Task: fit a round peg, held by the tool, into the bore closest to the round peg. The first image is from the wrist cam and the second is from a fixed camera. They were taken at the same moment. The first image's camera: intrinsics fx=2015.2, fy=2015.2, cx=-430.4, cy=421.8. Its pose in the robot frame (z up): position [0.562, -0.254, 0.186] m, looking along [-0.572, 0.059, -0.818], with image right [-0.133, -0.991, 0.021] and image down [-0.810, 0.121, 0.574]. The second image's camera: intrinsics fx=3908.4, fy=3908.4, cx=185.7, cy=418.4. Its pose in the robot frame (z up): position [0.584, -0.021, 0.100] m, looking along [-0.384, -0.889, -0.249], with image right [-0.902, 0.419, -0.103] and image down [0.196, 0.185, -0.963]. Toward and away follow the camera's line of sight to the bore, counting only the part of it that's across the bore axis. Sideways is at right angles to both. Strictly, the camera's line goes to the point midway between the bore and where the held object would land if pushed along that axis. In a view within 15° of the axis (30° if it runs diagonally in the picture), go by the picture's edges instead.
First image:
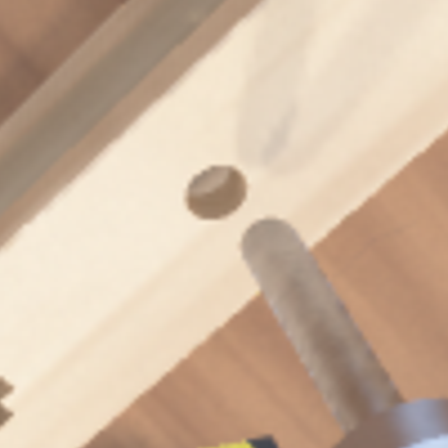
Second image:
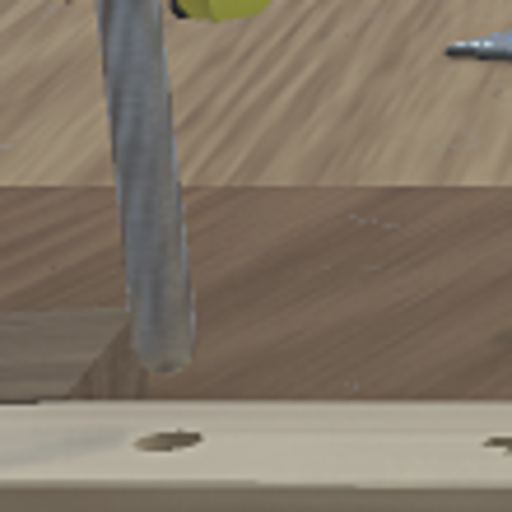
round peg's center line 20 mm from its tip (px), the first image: (333, 349)
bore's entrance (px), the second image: (167, 441)
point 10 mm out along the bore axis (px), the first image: (247, 246)
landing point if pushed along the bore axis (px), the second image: (174, 429)
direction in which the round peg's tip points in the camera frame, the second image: [0.10, 0.96, 0.25]
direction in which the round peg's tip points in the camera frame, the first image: [-0.02, -0.57, 0.82]
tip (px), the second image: (168, 373)
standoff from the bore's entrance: 5 mm

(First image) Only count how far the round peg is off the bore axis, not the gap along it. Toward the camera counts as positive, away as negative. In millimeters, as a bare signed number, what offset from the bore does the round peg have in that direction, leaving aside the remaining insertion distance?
-3
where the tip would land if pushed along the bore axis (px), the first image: (246, 207)
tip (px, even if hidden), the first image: (262, 232)
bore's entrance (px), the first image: (216, 193)
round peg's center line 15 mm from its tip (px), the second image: (149, 196)
